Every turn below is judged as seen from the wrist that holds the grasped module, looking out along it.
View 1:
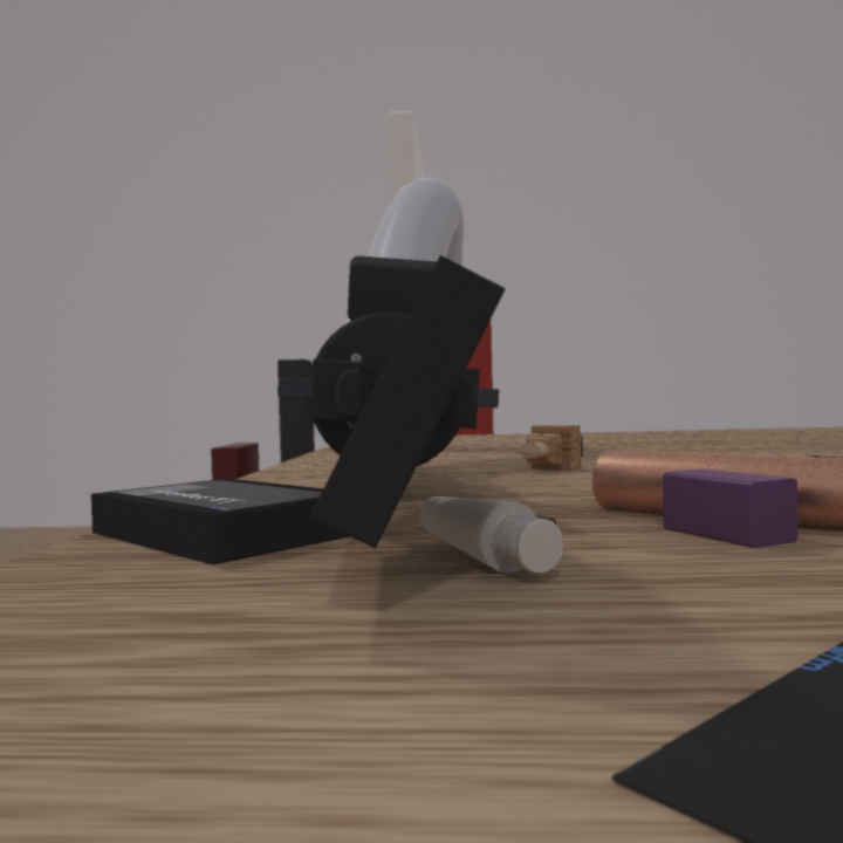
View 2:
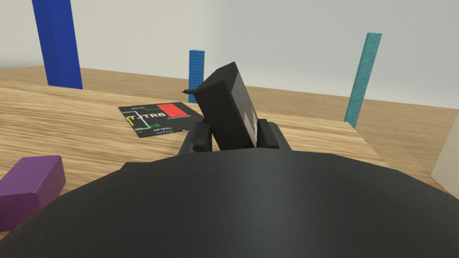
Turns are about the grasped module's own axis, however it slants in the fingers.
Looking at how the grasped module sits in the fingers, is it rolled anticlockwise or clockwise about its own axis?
Anticlockwise
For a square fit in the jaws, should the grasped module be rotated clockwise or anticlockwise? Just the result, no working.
Clockwise
